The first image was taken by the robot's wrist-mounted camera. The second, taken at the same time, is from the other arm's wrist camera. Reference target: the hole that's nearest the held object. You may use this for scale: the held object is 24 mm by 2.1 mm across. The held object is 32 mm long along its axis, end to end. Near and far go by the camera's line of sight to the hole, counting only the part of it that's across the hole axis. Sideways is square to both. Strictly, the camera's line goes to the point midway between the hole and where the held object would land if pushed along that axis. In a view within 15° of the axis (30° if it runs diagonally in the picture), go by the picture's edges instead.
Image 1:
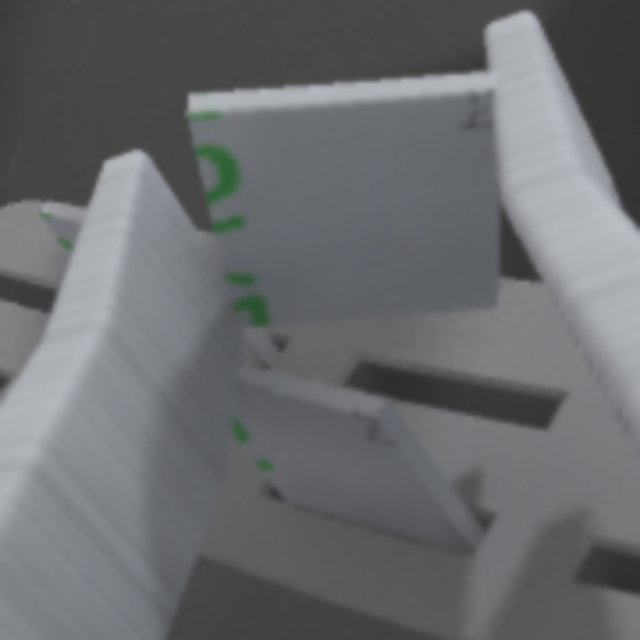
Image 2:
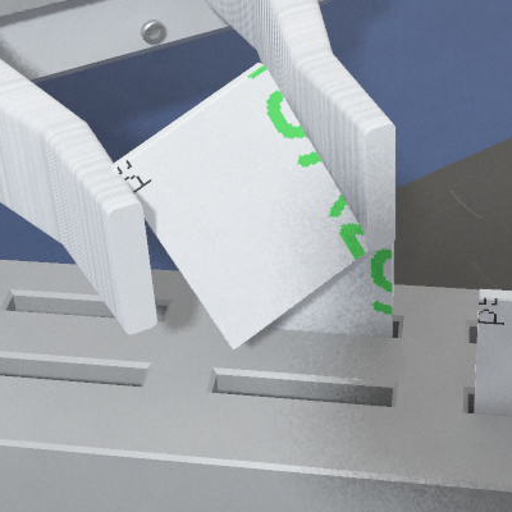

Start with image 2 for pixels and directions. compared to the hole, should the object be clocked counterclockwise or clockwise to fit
clockwise
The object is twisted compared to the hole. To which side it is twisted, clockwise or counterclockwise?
Counterclockwise
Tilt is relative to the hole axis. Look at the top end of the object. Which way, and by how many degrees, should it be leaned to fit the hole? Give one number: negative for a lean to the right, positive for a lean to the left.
-25.5°
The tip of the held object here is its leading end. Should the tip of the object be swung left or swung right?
It should be swung left.
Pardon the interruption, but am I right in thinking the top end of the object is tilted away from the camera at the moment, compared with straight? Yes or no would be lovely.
Yes
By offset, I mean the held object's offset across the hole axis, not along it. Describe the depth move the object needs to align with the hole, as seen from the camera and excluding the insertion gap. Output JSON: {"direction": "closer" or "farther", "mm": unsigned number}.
{"direction": "closer", "mm": 2}
